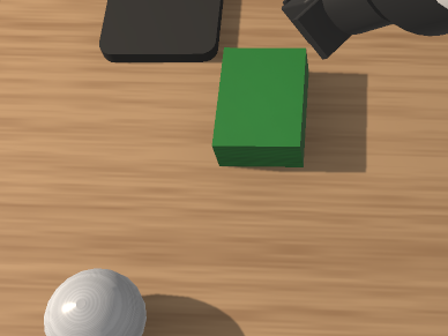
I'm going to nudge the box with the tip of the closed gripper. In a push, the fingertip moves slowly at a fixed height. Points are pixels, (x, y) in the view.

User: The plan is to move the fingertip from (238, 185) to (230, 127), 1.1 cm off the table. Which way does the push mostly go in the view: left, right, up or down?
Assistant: up

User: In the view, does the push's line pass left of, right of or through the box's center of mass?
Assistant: Left of it

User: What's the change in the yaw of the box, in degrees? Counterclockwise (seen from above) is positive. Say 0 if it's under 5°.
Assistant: -19
